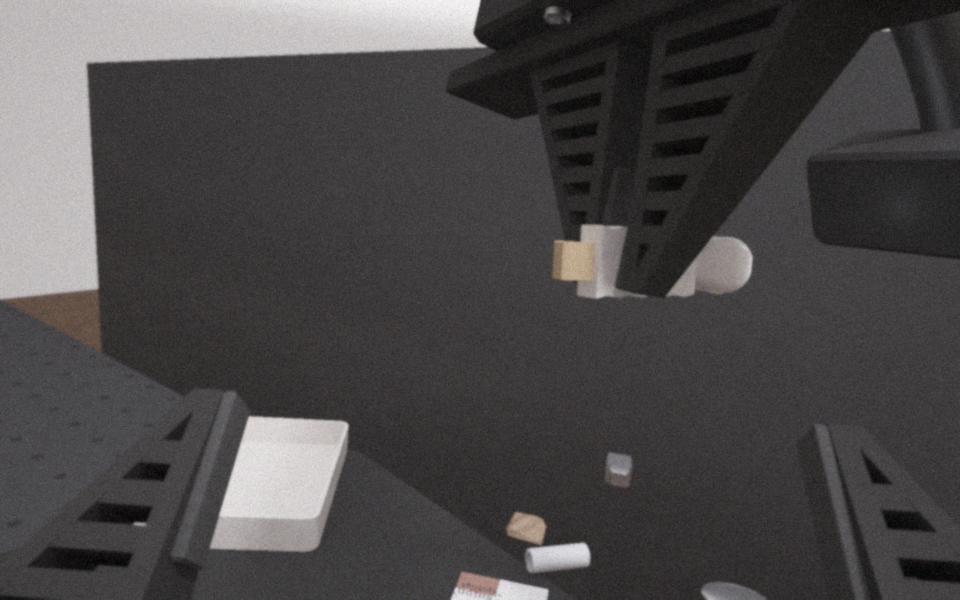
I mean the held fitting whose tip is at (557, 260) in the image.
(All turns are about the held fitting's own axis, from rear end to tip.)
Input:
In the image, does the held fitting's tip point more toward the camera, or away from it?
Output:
Toward

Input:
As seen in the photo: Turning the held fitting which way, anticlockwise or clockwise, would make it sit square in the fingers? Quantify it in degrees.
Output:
0.2 degrees clockwise
